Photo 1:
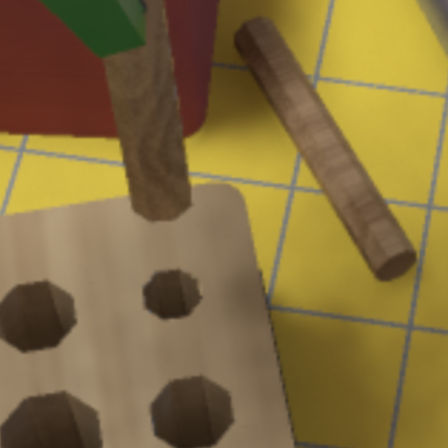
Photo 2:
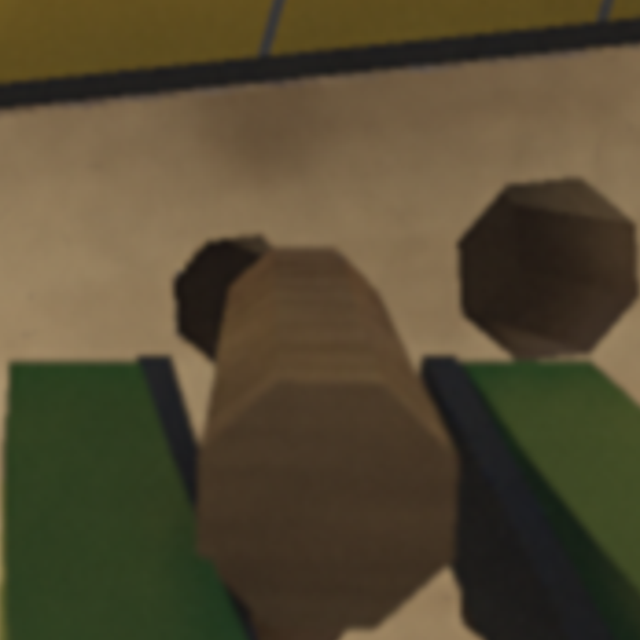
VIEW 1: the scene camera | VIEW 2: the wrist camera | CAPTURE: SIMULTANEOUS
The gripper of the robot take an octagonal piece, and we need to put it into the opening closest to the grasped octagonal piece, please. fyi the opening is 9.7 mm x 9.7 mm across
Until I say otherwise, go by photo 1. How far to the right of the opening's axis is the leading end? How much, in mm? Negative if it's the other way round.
1.2

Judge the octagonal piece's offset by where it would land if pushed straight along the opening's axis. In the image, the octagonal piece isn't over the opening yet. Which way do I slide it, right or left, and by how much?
Left, 1.2 mm

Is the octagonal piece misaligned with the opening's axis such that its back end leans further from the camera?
yes

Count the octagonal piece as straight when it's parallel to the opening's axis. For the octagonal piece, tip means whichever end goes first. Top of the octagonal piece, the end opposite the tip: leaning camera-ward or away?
Away
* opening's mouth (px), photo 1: [171, 293]
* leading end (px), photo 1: [162, 199]
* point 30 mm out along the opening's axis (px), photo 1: [153, 194]
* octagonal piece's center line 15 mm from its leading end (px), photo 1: [150, 129]
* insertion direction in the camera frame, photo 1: [-0.02, 0.45, 0.89]
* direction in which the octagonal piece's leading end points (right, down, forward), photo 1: [0.01, 0.60, 0.80]
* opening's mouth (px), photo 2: [238, 300]
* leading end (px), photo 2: [302, 318]
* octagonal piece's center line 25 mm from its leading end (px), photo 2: [308, 366]
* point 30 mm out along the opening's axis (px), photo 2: [317, 340]
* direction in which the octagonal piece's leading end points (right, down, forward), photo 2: [0.18, -0.17, 0.97]
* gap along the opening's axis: 27.7 mm
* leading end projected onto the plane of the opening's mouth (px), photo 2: [231, 285]
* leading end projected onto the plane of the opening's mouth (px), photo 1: [178, 290]
